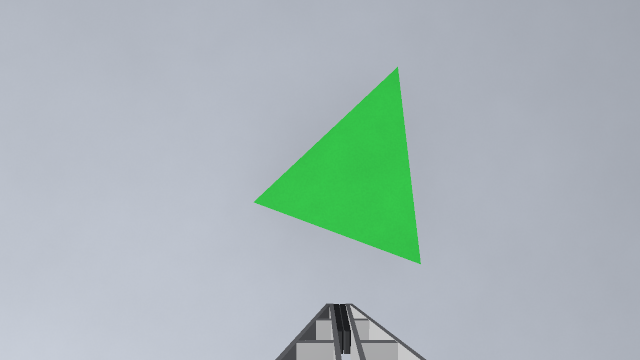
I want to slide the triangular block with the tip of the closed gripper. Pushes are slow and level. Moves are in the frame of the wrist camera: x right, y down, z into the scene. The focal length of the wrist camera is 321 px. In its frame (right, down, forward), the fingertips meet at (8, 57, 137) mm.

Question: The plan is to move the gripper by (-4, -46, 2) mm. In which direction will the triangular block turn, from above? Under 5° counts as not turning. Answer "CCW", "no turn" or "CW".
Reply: CW
